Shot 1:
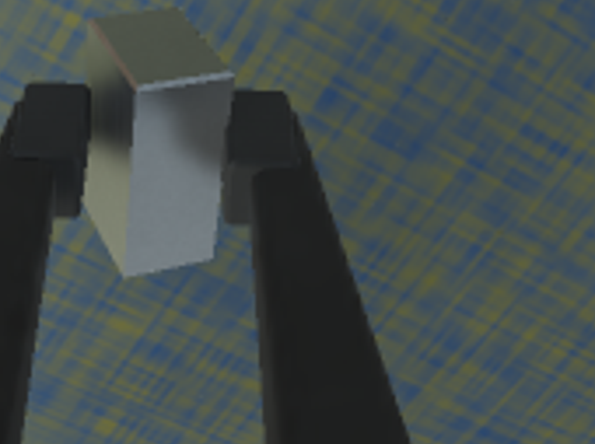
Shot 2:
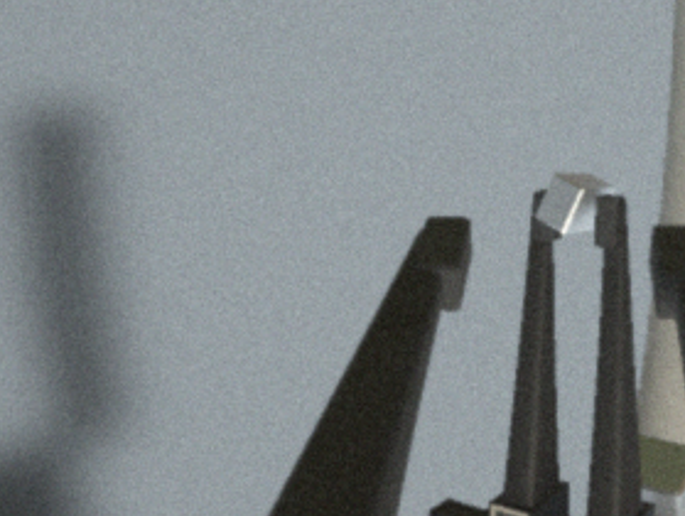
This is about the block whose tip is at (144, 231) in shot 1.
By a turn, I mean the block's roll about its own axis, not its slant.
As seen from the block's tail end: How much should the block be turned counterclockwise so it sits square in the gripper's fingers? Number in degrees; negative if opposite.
-23
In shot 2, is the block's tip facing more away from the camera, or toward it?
toward
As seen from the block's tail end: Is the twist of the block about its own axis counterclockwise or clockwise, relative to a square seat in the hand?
counterclockwise
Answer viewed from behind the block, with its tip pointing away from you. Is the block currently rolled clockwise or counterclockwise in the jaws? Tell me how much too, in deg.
counterclockwise, 23 degrees
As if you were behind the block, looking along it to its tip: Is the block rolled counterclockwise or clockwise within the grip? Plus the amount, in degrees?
counterclockwise, 23 degrees
